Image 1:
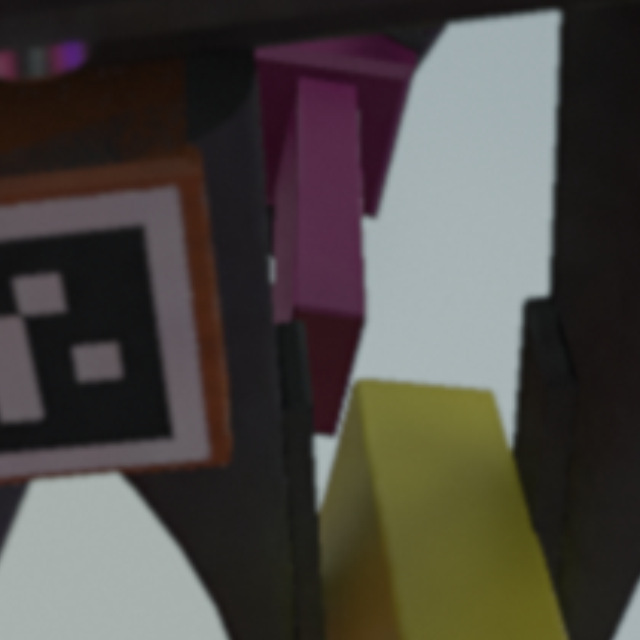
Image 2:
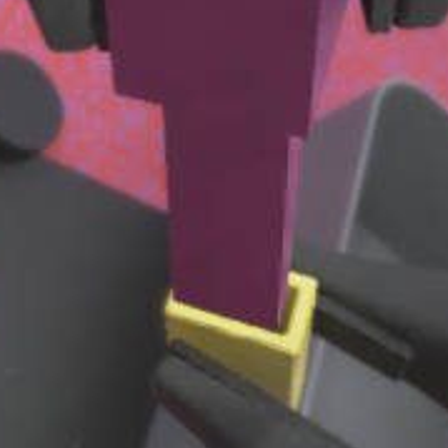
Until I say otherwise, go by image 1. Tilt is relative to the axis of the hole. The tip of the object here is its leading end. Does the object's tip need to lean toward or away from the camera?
It needs to lean away from the camera.
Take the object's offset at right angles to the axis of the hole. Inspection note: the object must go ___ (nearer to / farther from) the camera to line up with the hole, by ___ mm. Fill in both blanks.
Farther from, 1.9 mm
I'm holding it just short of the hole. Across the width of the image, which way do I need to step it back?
To the right.
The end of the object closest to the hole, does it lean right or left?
It leans left.
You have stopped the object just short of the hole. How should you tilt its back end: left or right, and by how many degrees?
Left, 4°
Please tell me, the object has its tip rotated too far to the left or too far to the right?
Too far to the left.
